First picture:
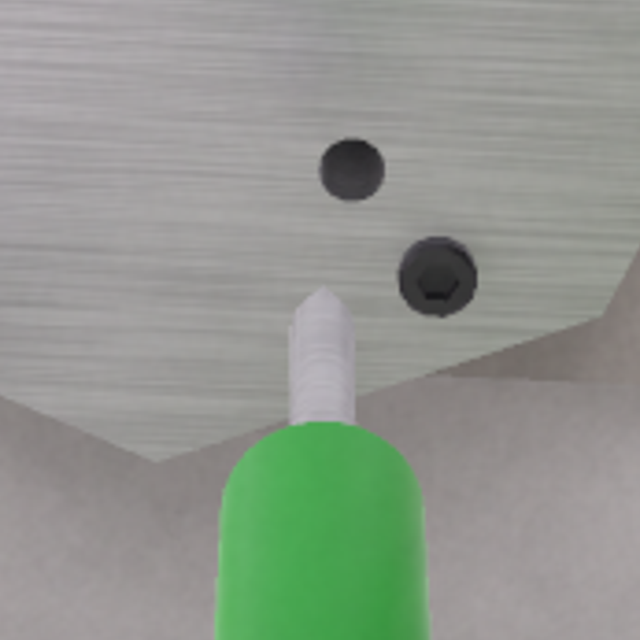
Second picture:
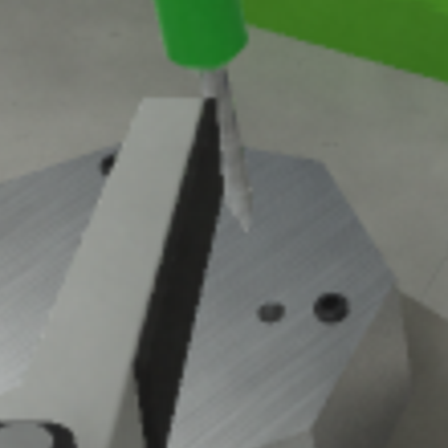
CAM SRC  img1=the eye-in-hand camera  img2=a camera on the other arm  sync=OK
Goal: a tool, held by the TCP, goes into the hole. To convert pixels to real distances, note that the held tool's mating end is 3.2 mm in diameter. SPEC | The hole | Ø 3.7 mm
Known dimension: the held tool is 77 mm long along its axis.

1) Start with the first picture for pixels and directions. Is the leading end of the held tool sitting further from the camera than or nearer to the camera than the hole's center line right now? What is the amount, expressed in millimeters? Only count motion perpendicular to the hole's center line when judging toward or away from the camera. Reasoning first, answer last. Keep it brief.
The first picture: tip at (322, 290), hole at (352, 170)
The second picture: tip at (246, 230), hole at (271, 312)
Let g be the gap along the axis, d the offset away from the first picture's camera, and s the offset to the right in the first picture
s ≈ -1.6 mm
In the first picture it looks 6.2 mm out along the axis: 0.34 g + 0.94 d + 0.01 s = 6.2
In the second picture it looks 10.3 mm out along the axis: 0.73 g - 0.55 d + 0.41 s = 10.3
Solving: g = 15.7 mm, d = 0.9 mm
Answer: Further, 0.9 mm

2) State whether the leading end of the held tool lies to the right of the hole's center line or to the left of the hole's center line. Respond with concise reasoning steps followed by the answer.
Tip at (322, 290), hole at (352, 170)
Gap along the axis ≈ 15.8 mm
Pushed straight in, it lands at (322, 185)
Its miss has a component of 29.4 px to the left
Scale that way ≈ 18.02 px/mm
Offset = 29.4 / 18.02 = 1.6 mm
Answer: Left
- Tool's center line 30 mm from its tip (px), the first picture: (322, 535)
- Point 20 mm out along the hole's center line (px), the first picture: (354, 305)
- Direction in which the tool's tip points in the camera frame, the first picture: [0.00, -0.47, 0.89]
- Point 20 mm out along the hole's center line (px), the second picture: (245, 193)
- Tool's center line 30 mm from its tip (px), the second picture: (203, 26)
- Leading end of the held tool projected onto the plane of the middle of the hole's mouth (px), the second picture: (267, 322)

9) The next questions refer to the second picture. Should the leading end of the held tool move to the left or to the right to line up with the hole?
Right
